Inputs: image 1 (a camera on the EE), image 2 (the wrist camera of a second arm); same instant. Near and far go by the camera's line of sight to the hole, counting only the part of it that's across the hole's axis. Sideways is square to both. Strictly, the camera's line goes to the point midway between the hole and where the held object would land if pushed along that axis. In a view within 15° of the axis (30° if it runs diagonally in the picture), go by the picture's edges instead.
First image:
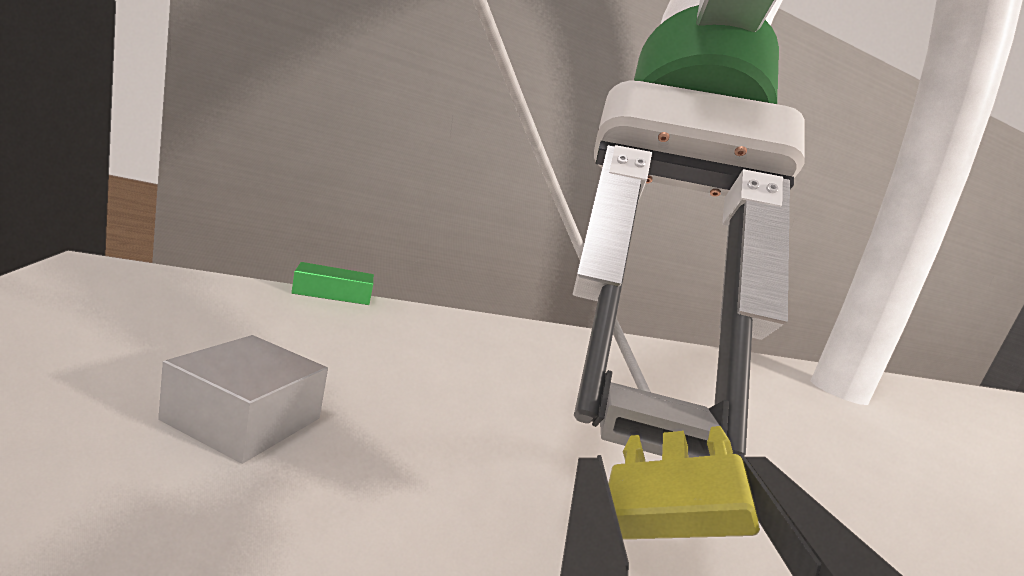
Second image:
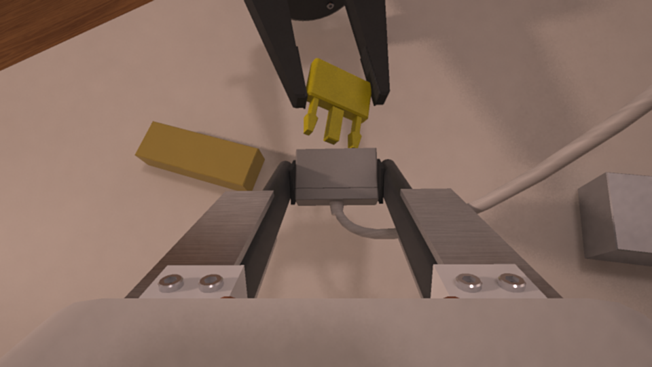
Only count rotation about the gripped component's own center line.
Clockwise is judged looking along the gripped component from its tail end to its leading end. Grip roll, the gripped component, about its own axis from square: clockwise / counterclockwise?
Counterclockwise

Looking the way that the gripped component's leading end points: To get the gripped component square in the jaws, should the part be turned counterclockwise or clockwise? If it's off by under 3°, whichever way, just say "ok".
Clockwise

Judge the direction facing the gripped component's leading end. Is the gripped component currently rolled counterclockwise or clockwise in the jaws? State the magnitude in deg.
16.2° clockwise
